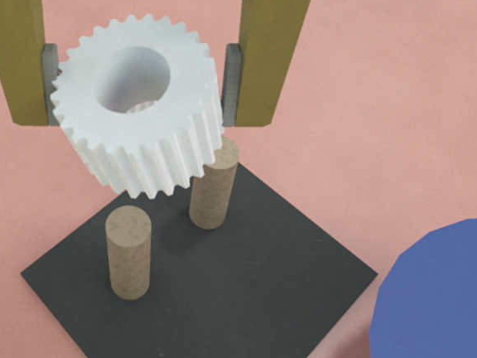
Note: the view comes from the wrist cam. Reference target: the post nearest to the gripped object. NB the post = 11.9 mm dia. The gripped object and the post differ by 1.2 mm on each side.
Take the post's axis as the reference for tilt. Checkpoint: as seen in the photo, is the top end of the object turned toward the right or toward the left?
left
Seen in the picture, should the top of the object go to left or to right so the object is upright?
right
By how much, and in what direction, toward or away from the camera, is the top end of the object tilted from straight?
7° toward the camera
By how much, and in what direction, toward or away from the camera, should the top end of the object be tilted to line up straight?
7° away from the camera
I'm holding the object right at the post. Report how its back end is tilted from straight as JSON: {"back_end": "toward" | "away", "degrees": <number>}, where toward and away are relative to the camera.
{"back_end": "toward", "degrees": 7}
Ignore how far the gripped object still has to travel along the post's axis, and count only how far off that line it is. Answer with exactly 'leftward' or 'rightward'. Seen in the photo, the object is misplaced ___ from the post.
rightward
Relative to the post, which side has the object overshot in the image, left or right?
Right
